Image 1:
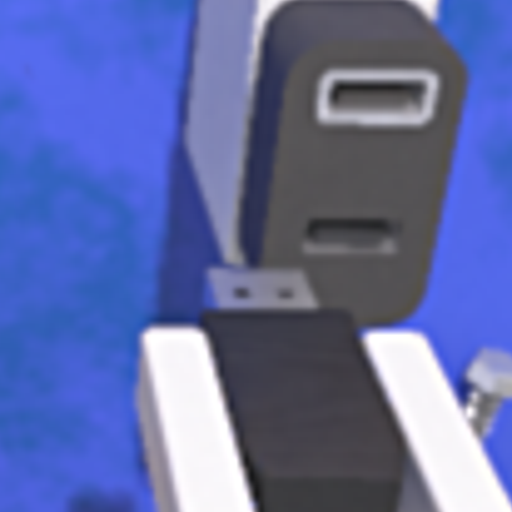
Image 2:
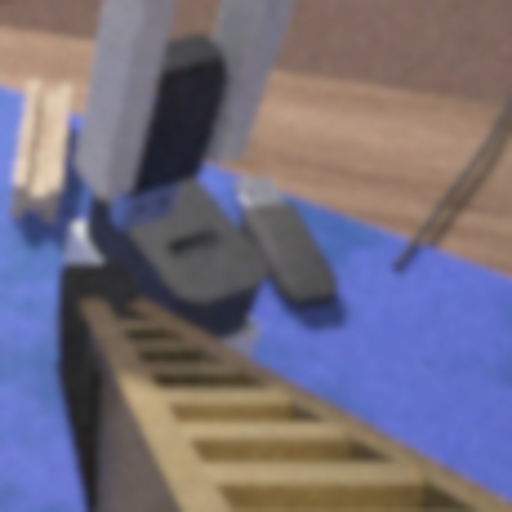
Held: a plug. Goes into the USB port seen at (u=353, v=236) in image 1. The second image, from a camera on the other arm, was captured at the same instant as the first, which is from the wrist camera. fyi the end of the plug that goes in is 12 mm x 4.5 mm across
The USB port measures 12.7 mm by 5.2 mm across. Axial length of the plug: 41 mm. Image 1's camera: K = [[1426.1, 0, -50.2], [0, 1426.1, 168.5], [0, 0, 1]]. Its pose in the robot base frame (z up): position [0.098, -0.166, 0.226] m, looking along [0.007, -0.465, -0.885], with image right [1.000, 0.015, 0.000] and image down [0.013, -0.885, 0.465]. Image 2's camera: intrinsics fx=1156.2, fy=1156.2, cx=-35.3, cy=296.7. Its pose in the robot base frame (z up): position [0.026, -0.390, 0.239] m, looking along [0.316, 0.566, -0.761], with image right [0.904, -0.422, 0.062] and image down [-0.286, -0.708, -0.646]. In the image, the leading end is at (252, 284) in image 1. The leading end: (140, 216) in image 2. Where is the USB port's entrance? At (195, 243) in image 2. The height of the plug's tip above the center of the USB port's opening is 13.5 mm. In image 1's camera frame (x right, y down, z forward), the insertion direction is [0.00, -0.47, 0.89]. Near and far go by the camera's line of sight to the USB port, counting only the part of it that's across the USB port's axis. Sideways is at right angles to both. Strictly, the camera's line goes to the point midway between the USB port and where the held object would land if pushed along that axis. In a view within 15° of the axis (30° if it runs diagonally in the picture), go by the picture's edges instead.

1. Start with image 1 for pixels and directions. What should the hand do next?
Move the plug 14.1 mm right and 7.8 mm away from the camera. Then push it straight in.

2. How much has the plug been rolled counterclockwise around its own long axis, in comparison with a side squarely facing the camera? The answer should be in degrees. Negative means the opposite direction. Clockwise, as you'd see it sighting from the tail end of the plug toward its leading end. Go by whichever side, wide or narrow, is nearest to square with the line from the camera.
-22.4
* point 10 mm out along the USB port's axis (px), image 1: (372, 276)
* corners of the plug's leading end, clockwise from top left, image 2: (109, 217), (160, 201), (171, 216), (120, 232)
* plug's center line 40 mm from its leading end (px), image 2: (181, 57)
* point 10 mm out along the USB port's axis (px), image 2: (206, 210)
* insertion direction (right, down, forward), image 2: [-0.06, 0.65, 0.76]
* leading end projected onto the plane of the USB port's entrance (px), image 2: (129, 261)
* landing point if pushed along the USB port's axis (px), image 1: (233, 230)
